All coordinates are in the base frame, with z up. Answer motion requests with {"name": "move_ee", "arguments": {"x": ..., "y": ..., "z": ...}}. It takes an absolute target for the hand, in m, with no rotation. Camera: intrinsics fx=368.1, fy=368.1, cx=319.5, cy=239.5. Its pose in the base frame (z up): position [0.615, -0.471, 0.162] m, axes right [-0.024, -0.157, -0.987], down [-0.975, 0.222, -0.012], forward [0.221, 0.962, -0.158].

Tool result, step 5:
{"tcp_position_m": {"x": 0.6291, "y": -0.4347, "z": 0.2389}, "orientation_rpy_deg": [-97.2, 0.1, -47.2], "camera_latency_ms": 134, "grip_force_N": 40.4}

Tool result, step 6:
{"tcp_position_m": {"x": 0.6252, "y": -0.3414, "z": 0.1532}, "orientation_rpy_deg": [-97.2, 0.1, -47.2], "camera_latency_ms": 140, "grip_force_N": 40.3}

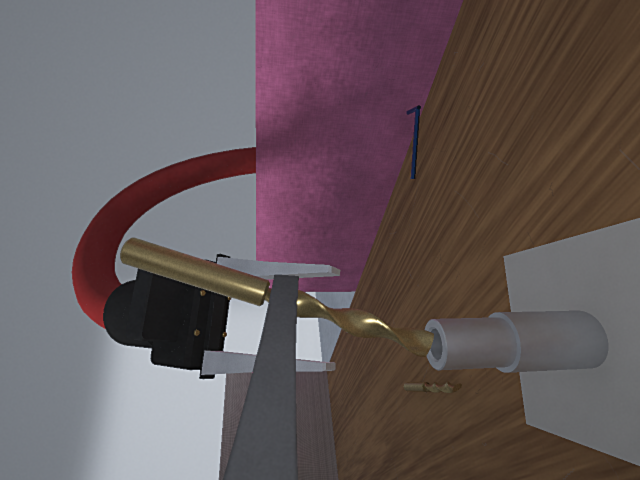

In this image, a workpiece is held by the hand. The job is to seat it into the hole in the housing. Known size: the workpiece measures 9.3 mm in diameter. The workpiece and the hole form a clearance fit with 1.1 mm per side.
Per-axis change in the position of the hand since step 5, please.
{"x": -0.0039, "y": 0.0933, "z": -0.0857}

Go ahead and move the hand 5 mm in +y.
{"name": "move_ee", "arguments": {"x": 0.6252, "y": -0.3364, "z": 0.1532}}

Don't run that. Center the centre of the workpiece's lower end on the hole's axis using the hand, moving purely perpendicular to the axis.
{"name": "move_ee", "arguments": {"x": 0.6248, "y": -0.3303, "z": 0.1532}}
